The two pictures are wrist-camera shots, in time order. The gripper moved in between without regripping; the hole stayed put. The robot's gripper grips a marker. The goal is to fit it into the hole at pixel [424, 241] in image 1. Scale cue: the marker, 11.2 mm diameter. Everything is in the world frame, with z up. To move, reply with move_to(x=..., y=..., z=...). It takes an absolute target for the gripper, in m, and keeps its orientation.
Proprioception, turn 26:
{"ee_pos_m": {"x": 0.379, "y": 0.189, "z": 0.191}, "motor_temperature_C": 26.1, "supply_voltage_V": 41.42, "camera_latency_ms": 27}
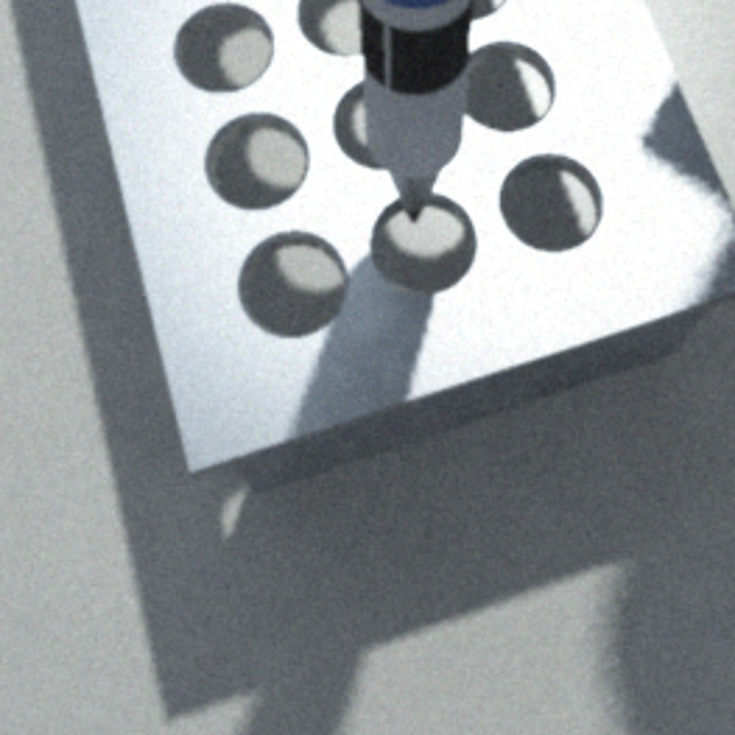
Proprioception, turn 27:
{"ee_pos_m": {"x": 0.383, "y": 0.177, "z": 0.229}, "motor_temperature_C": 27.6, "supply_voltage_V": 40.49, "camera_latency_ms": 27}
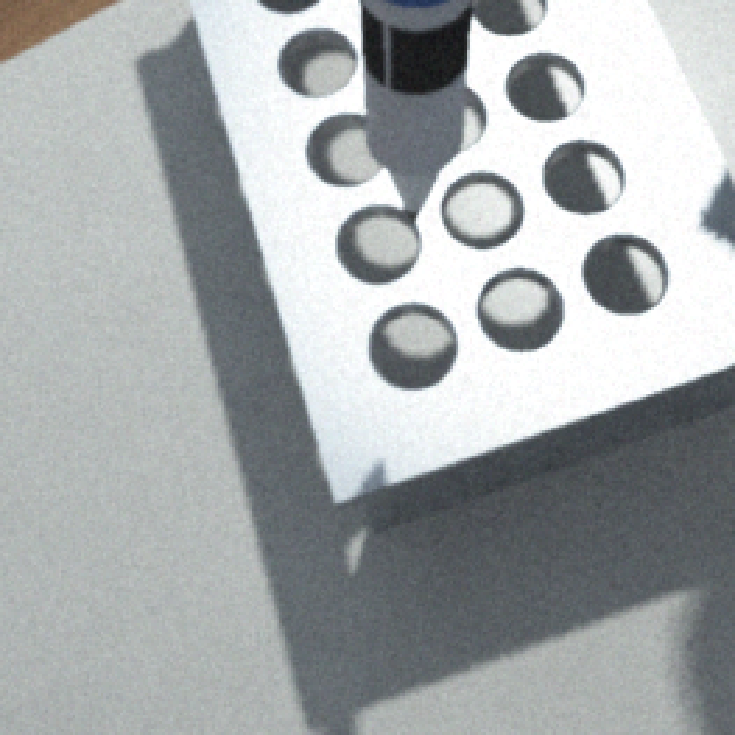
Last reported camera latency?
27 ms
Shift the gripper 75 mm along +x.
move_to(x=0.458, y=0.177, z=0.229)
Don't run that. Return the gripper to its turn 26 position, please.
move_to(x=0.379, y=0.189, z=0.191)
